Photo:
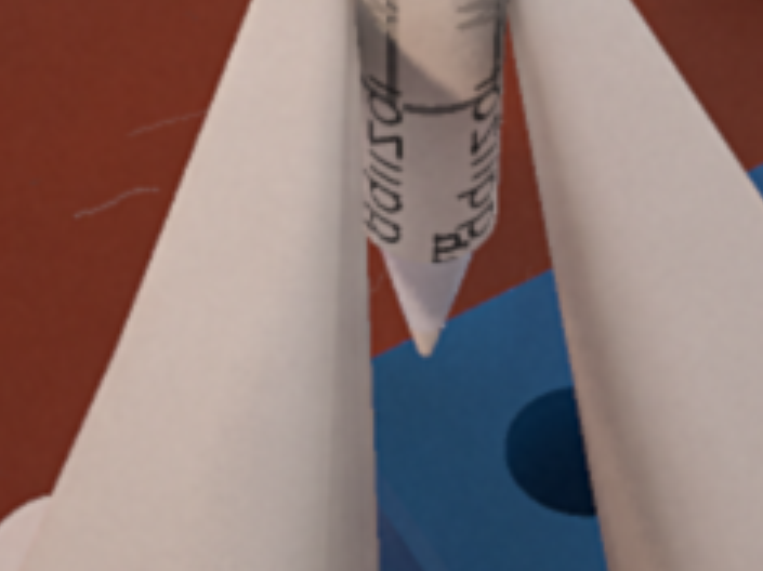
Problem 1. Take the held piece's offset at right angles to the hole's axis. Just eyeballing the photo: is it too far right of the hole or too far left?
It's too far left.
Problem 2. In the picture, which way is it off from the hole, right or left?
left
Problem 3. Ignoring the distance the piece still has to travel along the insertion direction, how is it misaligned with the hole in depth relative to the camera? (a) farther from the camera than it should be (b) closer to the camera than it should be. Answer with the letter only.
a
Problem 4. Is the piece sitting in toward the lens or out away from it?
out
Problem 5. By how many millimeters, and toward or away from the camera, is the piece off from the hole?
2.5 mm away from the camera.
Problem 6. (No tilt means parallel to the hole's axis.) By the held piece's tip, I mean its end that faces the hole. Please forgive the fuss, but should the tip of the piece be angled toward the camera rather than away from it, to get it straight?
Yes
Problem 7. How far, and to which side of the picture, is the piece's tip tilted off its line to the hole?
5° to the left
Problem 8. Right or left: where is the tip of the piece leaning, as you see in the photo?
left
